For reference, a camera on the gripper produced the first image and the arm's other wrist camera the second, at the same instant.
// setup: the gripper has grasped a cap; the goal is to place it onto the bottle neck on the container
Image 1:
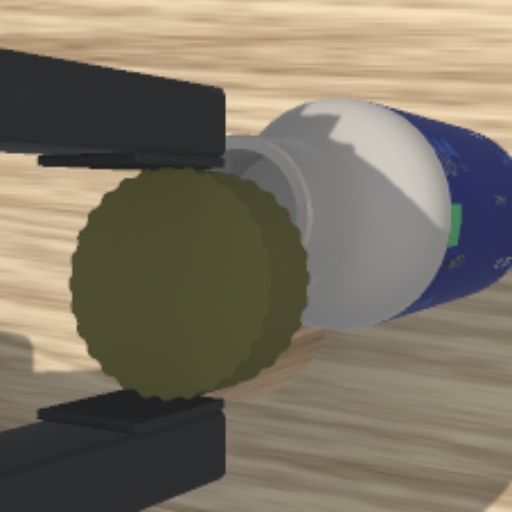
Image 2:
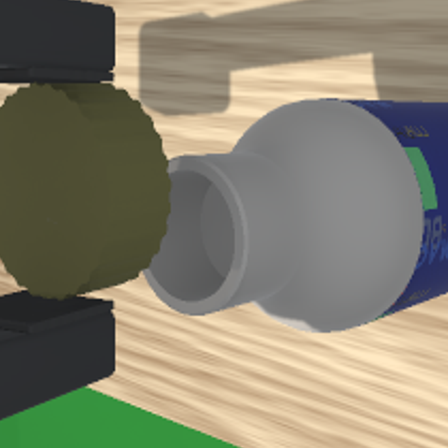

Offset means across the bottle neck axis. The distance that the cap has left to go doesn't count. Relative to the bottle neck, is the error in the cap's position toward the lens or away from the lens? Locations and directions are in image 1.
Toward the lens

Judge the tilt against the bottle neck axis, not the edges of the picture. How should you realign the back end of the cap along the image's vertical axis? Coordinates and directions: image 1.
Tilt it down

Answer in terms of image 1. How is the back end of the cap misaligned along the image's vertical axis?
Tilted up

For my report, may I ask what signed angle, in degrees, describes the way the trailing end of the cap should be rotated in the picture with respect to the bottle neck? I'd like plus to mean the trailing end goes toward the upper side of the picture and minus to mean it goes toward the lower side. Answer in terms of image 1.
-3°

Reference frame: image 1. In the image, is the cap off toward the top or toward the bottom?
Bottom

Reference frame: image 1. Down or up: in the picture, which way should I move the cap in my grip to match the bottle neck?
up
